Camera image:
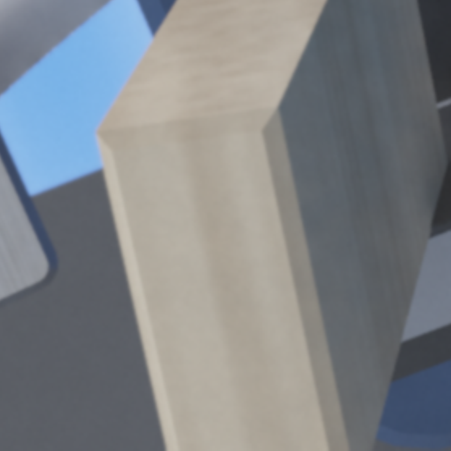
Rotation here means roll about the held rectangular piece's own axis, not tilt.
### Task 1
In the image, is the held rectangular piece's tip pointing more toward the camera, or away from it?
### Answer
Toward
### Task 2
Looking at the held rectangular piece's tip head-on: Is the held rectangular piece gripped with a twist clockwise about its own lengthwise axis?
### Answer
Yes
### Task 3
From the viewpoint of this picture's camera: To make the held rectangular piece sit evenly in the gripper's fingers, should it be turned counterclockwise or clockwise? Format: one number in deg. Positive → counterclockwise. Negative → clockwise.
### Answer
+12
